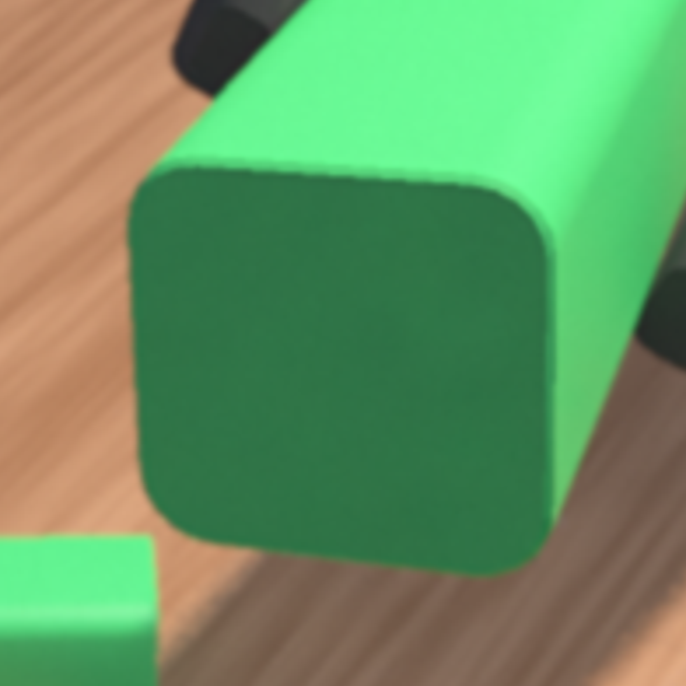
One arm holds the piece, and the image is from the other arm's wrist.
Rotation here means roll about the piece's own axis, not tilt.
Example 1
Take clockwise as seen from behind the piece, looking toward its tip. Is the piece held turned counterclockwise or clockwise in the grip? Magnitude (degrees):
28° clockwise
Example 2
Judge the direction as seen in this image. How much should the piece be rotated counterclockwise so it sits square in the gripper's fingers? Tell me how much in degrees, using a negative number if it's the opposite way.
-28
